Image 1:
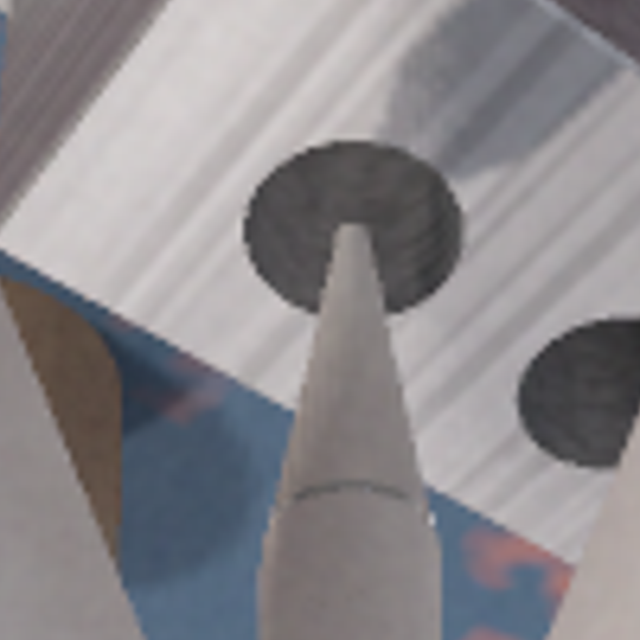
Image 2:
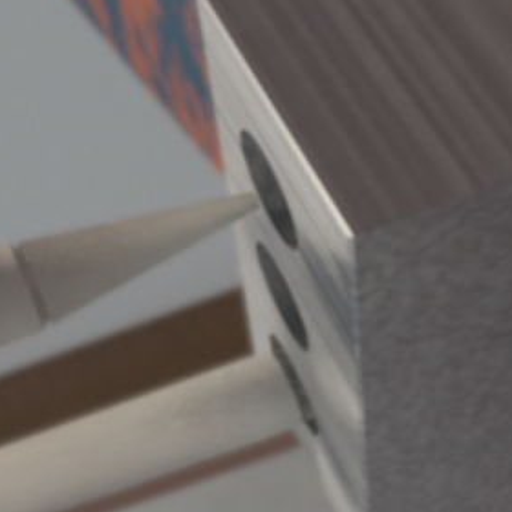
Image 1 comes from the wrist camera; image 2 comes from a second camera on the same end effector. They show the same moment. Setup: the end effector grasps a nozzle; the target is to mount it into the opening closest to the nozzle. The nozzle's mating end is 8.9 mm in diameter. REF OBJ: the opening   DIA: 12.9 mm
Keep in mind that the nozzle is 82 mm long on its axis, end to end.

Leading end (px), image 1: (353, 235)
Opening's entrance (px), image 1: (354, 234)
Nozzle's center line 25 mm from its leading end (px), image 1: (350, 571)
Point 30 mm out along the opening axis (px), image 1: (351, 639)
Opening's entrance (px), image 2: (268, 189)
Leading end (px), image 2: (255, 199)
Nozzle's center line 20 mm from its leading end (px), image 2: (61, 273)
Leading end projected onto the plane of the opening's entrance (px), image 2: (272, 193)
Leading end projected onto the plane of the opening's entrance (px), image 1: (353, 213)
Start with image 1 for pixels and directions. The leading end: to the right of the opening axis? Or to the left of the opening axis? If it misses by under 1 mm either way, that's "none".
none
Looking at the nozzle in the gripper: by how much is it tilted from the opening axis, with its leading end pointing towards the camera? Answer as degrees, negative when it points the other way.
0
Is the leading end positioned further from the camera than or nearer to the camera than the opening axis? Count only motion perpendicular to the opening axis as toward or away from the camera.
Nearer
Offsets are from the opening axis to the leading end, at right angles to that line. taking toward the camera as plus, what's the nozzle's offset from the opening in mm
+1 mm
